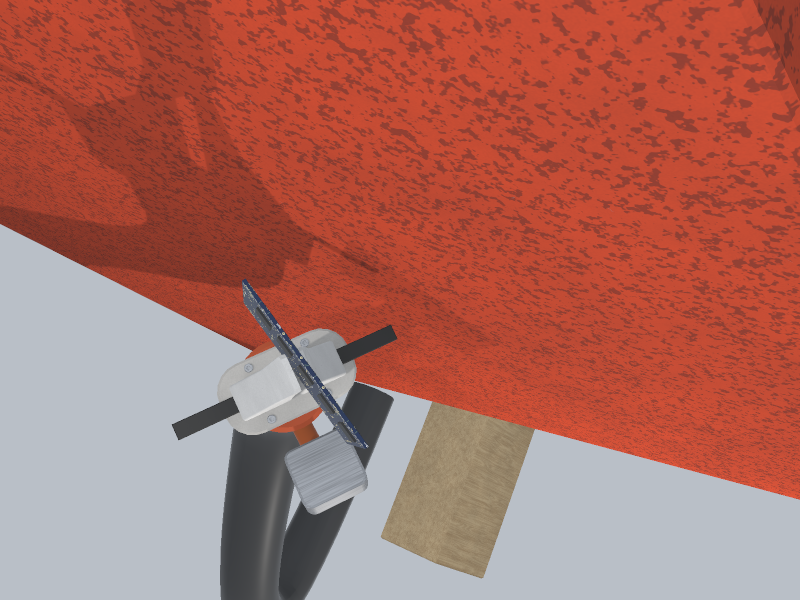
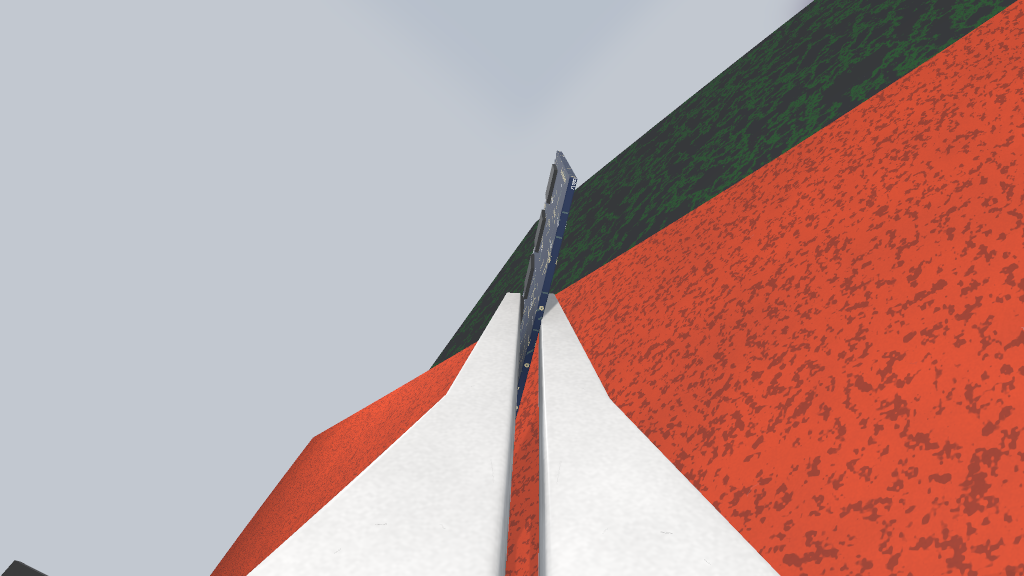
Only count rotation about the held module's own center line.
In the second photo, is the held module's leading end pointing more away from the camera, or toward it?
away
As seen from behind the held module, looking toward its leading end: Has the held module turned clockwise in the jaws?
yes
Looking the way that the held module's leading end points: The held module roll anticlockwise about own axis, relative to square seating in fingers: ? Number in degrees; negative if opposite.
-11.6
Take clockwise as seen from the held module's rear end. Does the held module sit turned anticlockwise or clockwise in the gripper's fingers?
clockwise
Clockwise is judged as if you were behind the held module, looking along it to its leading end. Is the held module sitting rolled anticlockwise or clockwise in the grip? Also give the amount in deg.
clockwise, 11.6 degrees
